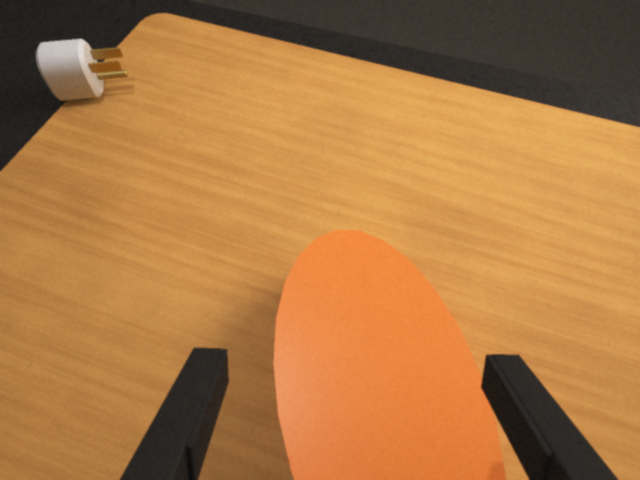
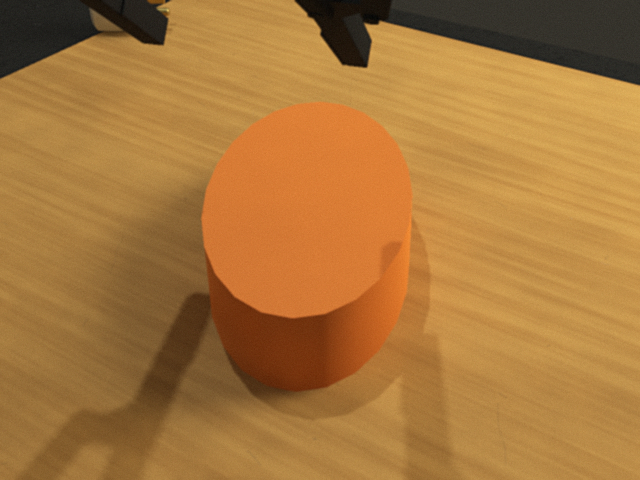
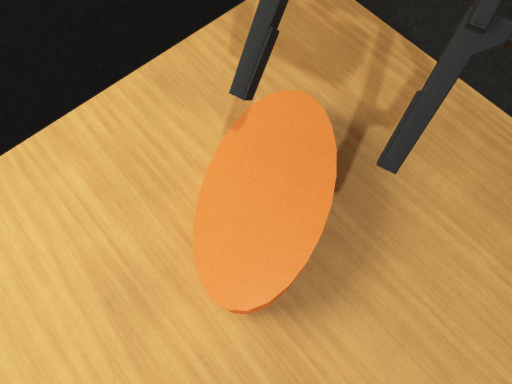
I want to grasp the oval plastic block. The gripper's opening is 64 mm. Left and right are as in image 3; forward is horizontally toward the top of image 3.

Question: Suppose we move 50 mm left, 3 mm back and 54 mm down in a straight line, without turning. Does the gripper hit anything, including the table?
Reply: No.
